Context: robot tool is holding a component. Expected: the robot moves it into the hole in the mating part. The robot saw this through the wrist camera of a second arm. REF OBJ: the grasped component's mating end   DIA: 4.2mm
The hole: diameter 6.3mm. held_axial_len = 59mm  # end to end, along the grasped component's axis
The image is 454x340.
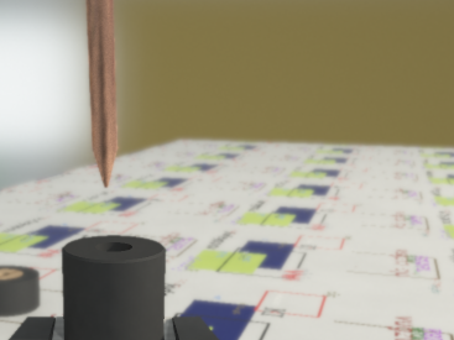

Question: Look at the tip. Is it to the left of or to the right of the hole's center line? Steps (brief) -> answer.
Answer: Tip at [106, 187], hole at [113, 246]
Gap along the axis ≈ 9.9 mm
Pushed straight in, it lands at [106, 246]
Its miss has a component of 7.4 px to the left
Scale that way ≈ 5.93 px/mm
Offset = 7.4 / 5.93 = 1.2 mm
Final answer: left

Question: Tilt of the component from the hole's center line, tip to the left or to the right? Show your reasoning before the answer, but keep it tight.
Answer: Tip at [106, 187]
20 mm back along its center line: [101, 56]
If it were straight, that would be at [105, 56]
The difference has a component of 4.1 px to the left
At about 6.54 px/mm, that's 4.1 / 6.54 = 0.6 mm
Its rear end leans asin(0.6 / 20) = 2° that way, so its tip points to the right
Final answer: right

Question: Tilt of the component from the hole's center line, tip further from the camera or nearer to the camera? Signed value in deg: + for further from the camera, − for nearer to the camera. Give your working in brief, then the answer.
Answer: If it were straight, the component would be seen about 80° from end-on
It's seen about 77° from end-on
Its rear end leans 80 - 77 = 3° nearer to the camera, so its tip points further from the camera
Final answer: 3

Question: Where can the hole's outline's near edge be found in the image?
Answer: [113, 251]

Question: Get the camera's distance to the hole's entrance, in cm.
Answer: 12.3 cm

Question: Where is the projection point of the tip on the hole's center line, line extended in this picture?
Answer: [113, 187]

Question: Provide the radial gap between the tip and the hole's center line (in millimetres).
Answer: 1.3
